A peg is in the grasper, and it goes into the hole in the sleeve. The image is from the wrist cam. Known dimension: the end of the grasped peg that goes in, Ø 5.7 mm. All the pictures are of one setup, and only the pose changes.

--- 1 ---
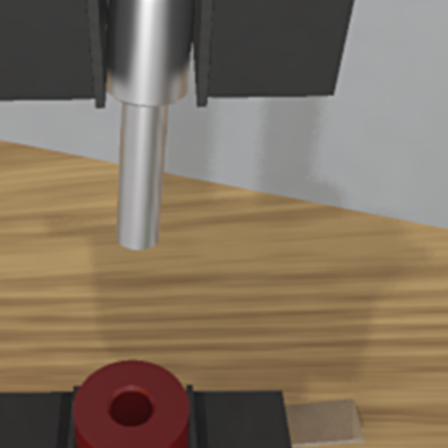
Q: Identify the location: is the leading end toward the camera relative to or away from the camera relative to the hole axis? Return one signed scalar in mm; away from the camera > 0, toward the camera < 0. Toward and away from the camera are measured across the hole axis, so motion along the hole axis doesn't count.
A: 9.3
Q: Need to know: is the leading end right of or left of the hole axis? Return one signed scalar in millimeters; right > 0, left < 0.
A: 1.6
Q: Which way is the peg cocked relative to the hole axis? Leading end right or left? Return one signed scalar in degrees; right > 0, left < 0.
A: -4.2
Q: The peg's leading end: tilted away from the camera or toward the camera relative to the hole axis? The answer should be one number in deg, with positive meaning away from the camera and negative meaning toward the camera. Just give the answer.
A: -7.2
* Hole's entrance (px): (131, 405)

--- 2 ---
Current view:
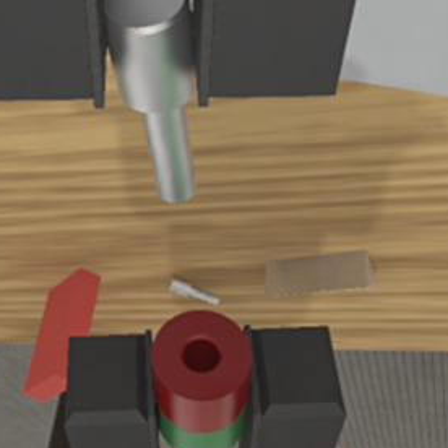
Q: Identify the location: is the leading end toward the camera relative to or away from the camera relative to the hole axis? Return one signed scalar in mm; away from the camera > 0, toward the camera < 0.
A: 9.9
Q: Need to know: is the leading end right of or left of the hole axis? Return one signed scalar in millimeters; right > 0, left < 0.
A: -3.3
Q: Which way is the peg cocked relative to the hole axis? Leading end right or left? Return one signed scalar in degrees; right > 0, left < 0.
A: 4.8
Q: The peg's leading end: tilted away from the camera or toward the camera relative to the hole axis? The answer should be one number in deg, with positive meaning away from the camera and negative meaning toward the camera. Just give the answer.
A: 3.5
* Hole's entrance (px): (201, 353)

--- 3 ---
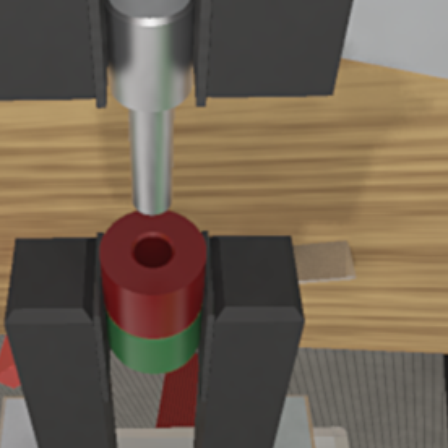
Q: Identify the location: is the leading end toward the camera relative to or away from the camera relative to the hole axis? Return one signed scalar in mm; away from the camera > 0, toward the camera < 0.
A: 0.0
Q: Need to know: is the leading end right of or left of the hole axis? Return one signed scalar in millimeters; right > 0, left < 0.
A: 0.0
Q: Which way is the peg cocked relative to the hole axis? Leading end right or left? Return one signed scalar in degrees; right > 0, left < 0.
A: 0.0
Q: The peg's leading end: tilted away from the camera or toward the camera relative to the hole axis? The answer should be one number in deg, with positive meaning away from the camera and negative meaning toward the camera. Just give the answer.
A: 0.0
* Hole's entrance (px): (152, 249)

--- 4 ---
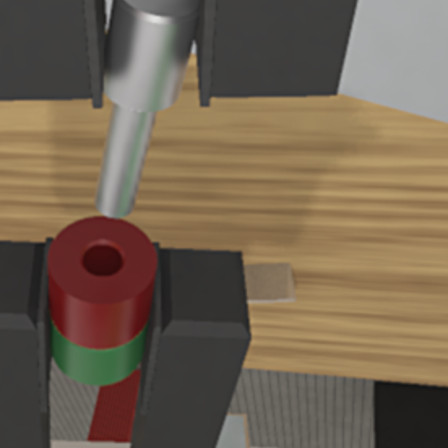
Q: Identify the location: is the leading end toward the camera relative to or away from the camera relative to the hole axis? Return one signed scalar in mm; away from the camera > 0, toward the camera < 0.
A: 1.2
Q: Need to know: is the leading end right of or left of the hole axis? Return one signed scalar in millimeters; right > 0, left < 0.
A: 1.1
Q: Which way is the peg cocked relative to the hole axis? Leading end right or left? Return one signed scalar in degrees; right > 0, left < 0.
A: -5.4
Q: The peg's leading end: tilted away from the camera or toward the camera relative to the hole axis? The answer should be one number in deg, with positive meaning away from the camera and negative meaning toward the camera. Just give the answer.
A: -1.2
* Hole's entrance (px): (102, 257)

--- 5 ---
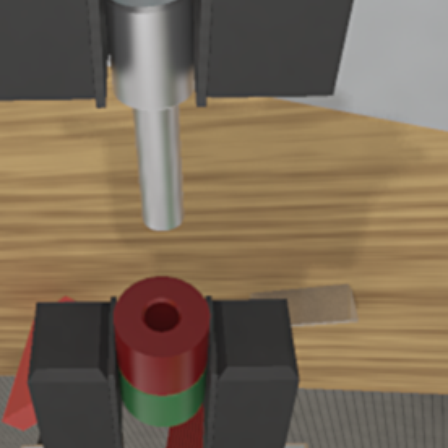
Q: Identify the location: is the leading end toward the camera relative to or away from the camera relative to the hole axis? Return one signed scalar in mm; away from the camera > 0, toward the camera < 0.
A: -4.4
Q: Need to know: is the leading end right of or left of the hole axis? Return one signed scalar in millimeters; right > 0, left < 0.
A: 0.4
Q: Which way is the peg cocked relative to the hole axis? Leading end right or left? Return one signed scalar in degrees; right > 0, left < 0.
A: 2.5
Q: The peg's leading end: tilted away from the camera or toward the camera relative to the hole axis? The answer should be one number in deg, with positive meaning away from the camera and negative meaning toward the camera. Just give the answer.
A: -5.2
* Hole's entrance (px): (161, 314)

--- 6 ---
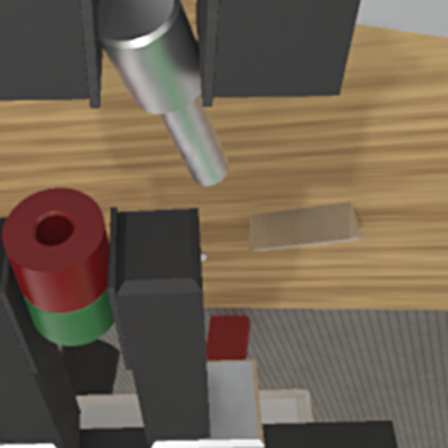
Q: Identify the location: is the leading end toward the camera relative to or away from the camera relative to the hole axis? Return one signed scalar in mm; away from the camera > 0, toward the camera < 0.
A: -3.3
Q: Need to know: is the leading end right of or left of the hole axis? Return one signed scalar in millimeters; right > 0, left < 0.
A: 24.1
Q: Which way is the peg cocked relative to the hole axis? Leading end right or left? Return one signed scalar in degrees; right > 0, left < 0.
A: 13.7
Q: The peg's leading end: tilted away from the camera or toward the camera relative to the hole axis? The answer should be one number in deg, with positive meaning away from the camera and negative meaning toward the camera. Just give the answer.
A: 6.3
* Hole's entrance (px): (53, 228)

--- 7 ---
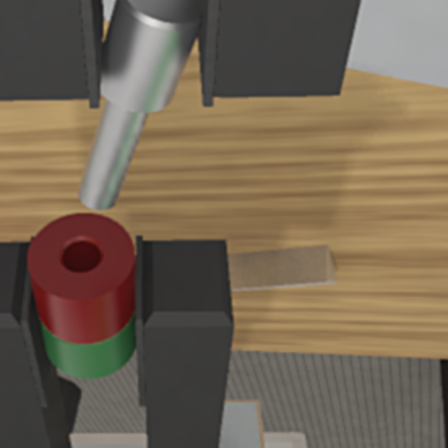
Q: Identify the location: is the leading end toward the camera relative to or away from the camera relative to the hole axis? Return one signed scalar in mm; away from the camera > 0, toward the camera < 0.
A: 0.7
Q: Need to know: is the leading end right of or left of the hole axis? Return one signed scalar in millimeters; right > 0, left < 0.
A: 3.3
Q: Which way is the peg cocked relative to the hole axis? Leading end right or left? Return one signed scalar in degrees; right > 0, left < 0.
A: -15.0
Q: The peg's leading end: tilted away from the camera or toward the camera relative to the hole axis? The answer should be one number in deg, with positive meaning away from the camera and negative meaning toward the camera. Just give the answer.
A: 2.8
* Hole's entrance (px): (81, 254)
